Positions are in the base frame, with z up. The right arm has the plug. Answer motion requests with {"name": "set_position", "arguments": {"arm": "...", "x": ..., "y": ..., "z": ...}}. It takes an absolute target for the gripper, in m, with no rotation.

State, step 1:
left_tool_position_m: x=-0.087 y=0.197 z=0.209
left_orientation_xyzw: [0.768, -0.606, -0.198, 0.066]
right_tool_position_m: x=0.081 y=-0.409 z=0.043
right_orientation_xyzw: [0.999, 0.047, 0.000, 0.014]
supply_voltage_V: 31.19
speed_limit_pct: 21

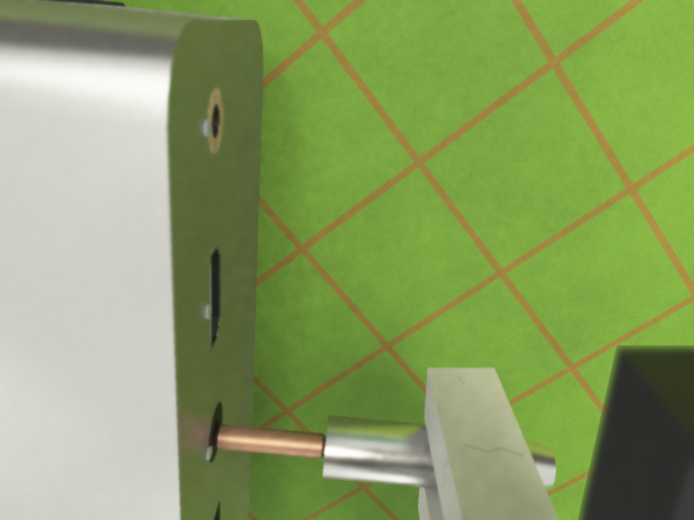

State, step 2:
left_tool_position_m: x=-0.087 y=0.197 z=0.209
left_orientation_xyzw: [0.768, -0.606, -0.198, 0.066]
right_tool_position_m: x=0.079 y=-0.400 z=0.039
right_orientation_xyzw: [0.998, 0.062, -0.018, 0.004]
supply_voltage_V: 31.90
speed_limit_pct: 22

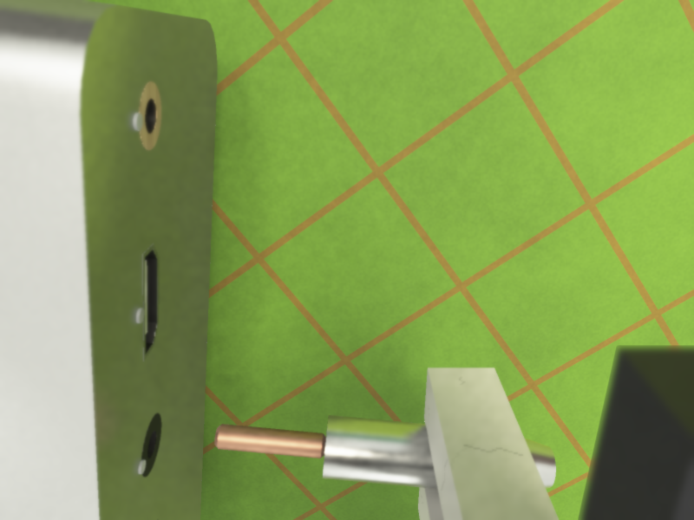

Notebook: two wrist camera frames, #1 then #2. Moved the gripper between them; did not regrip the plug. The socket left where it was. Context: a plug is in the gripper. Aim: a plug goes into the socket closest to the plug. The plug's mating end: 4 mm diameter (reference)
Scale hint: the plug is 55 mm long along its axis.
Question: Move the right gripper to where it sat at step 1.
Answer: {"name": "set_position", "arguments": {"arm": "right", "x": 0.081, "y": -0.409, "z": 0.043}}
